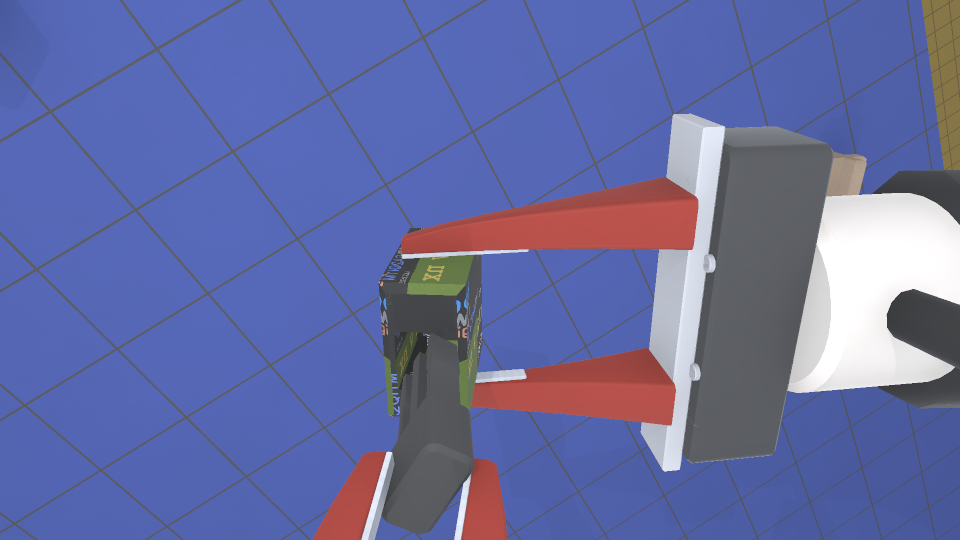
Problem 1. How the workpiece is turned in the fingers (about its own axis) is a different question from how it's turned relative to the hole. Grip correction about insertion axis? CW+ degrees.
-31.0°

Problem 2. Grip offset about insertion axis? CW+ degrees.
+31.0°

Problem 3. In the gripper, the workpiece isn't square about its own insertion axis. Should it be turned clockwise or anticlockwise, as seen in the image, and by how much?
anticlockwise, 31.0°

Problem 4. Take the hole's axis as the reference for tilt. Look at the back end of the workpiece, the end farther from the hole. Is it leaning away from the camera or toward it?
Toward it

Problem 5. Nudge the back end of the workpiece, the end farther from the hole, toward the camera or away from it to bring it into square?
Away from it

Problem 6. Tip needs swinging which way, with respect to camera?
Toward the camera.

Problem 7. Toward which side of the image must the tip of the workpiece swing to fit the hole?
Right

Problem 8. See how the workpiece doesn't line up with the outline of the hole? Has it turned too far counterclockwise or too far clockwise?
clockwise

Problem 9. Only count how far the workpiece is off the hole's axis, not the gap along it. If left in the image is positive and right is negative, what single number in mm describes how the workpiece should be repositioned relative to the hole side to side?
+4 mm

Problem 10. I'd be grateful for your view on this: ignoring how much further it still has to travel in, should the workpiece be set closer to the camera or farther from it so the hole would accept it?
farther

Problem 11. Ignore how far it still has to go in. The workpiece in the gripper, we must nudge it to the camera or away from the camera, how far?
Away from the camera, 4 mm.
